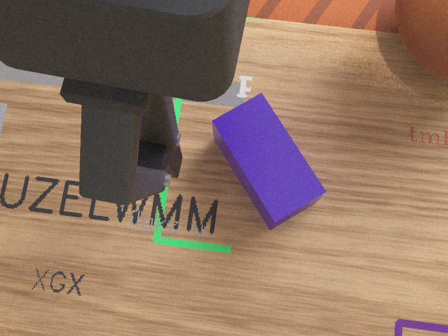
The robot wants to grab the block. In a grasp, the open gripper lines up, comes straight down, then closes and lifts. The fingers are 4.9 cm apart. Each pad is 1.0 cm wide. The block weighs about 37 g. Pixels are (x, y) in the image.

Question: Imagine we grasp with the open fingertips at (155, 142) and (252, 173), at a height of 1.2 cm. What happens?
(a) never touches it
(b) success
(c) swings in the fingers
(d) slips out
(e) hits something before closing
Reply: e
